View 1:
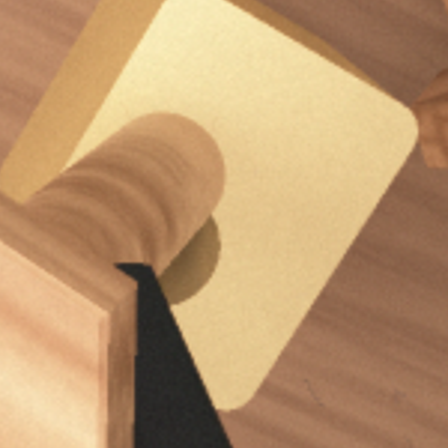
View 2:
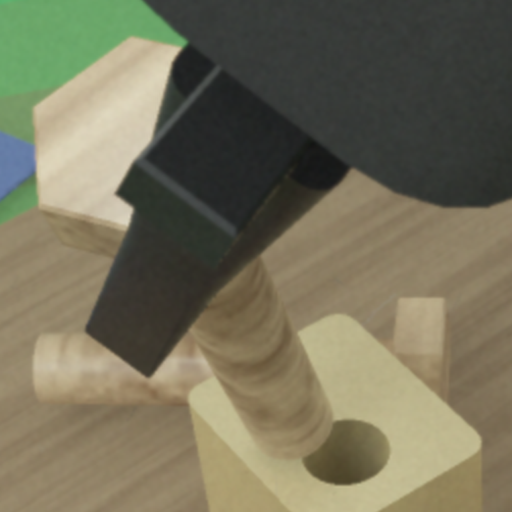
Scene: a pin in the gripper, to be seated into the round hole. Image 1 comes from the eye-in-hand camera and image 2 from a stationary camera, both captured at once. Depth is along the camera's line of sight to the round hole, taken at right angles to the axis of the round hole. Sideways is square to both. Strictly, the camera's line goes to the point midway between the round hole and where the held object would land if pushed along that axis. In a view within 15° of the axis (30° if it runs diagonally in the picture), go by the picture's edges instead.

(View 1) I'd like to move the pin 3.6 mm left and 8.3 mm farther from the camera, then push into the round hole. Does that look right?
No. Swing the pin's rear end 16 degrees right and 8 degrees farther from the camera, pivoting on its tip. Then make that move, and guide it straight in.
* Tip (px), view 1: [163, 173]
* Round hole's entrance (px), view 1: [157, 247]
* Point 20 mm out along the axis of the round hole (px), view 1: [177, 300]
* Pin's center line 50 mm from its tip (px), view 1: [31, 299]
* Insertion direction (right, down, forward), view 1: [-0.01, -0.23, 0.97]
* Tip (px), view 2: [291, 421]
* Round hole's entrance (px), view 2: [345, 451]
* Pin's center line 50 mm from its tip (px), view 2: [201, 250]
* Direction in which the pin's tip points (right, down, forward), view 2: [0.16, 0.45, 0.88]
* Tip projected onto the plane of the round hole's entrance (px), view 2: [293, 435]
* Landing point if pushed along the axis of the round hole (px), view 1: [160, 166]
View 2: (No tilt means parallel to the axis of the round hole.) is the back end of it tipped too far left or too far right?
left
